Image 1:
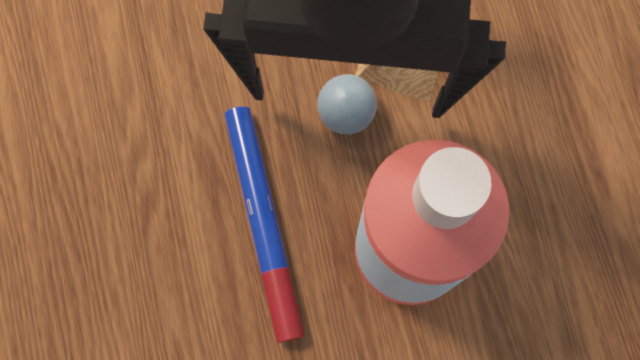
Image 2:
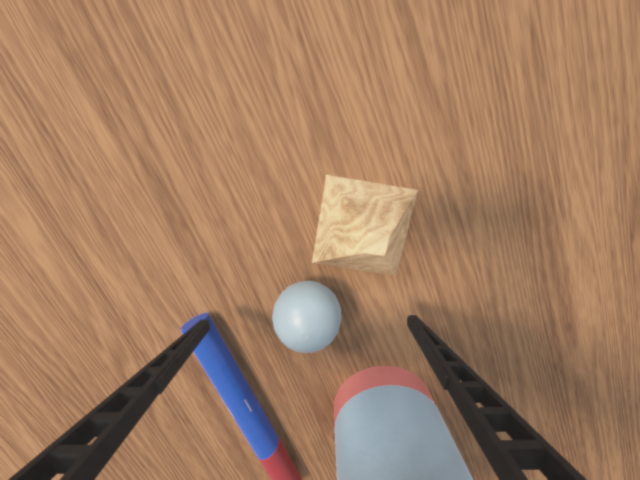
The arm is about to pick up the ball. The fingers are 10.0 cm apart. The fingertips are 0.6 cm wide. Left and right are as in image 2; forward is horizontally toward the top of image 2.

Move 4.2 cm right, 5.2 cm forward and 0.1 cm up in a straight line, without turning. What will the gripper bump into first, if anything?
Nothing
